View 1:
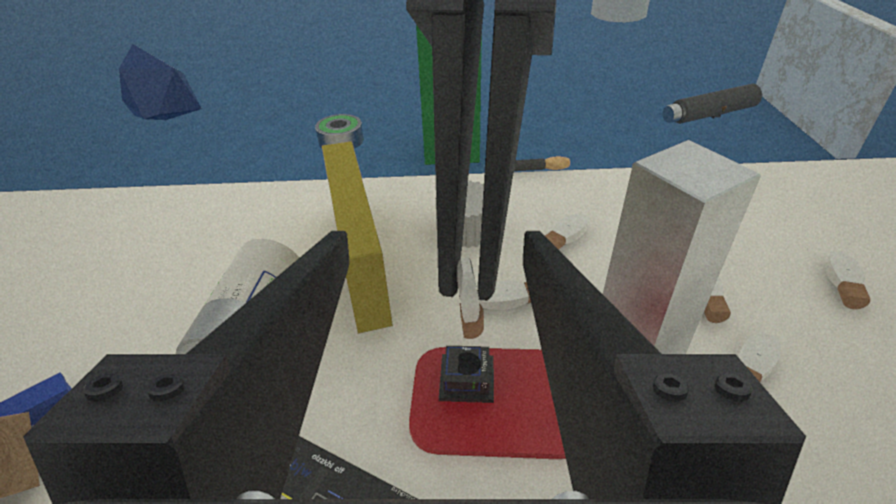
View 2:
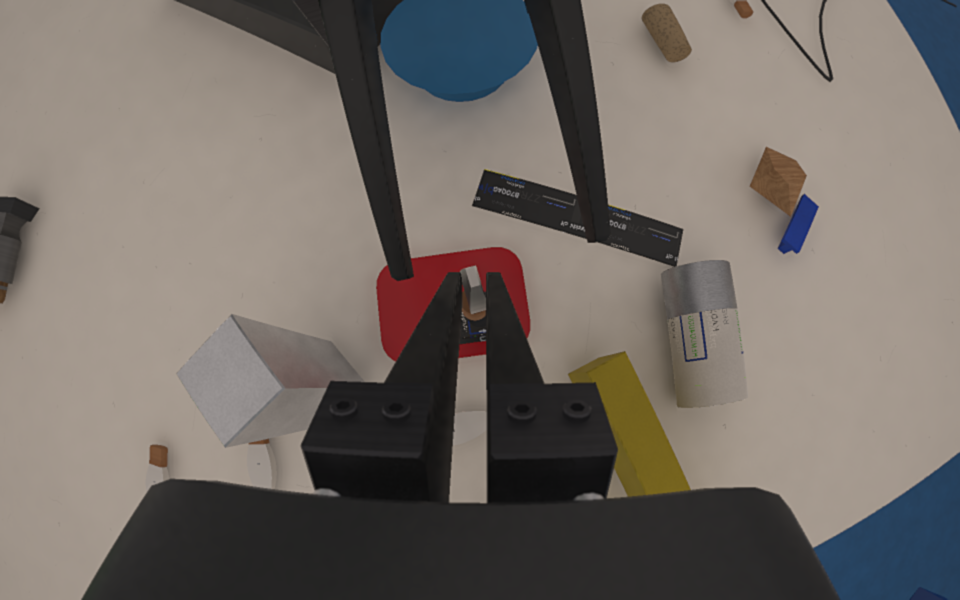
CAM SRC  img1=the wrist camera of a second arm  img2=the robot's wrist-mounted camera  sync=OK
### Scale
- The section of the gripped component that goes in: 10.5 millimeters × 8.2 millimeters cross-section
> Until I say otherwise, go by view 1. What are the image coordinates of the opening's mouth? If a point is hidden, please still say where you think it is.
(466, 363)
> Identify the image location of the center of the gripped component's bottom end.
(470, 328)
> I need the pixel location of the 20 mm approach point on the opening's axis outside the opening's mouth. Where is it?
(466, 330)
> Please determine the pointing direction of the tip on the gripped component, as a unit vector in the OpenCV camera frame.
[0.07, 0.69, 0.72]
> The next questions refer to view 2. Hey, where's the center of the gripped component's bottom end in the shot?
(474, 307)
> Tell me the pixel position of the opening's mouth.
(479, 313)
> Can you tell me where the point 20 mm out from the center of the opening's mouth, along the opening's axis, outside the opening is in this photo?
(478, 306)
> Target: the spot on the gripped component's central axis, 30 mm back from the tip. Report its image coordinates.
(473, 282)
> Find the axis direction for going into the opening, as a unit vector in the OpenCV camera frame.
[0.02, 0.19, 0.98]
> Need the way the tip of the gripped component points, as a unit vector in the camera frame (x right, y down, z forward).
[0.00, 0.30, 0.95]
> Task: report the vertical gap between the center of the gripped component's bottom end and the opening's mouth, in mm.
21 mm
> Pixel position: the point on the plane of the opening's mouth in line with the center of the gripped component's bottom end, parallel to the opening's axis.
(476, 314)
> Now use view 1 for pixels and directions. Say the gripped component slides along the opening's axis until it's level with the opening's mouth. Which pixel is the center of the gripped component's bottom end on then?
(470, 363)
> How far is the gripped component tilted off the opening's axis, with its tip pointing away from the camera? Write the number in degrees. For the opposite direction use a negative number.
+6
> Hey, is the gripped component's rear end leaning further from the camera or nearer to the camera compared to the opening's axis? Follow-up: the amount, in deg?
nearer, 6°
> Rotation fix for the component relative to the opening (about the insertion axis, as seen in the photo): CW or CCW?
CW
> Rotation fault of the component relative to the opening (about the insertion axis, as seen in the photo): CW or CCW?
CCW
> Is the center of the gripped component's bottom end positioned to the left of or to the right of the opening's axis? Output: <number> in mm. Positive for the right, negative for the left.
+1
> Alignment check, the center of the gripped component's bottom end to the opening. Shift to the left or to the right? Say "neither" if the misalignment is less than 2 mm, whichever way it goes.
neither
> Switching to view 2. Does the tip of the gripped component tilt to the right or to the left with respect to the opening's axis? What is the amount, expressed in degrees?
left, 1°
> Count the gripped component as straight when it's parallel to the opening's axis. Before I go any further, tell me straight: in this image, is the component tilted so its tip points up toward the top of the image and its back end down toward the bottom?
No
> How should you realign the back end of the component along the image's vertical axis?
Tilt it down
